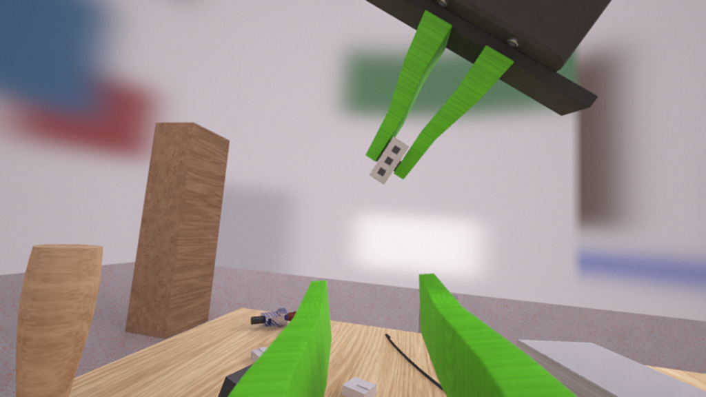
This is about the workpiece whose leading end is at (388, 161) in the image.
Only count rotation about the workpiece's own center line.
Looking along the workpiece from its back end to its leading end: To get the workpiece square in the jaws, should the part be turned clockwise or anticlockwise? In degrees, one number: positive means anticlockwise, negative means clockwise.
0
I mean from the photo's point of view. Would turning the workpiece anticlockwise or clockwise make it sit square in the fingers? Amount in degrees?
0°
